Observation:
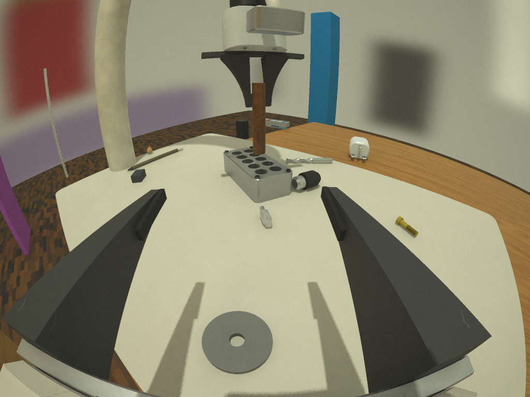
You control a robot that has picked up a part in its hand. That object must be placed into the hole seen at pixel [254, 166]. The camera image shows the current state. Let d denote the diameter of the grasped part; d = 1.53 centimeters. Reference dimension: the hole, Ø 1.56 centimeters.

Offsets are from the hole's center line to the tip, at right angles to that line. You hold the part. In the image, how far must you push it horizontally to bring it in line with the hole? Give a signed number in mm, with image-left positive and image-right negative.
+6.8 mm

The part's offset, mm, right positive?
6.8 mm

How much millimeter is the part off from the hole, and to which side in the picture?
6.8 mm to the right
